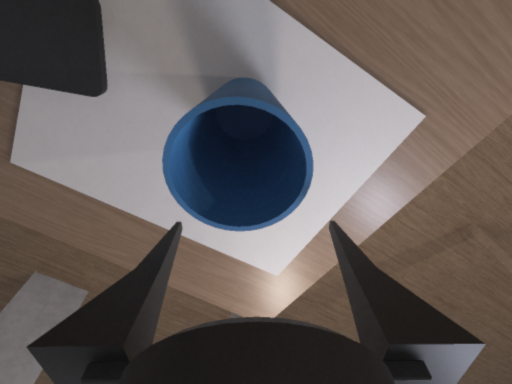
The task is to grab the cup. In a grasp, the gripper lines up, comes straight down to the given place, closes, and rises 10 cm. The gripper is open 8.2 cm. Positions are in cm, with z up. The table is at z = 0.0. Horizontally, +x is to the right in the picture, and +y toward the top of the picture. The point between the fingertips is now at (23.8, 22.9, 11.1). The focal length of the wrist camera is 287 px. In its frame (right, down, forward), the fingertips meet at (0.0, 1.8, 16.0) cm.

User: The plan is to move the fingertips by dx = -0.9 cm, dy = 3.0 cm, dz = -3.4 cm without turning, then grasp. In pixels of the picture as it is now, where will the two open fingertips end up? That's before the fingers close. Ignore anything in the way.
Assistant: (171, 150) and (308, 149)

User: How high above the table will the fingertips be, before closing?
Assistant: 7.7 cm

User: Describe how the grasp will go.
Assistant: It's held firmly, and lifts cleanly.
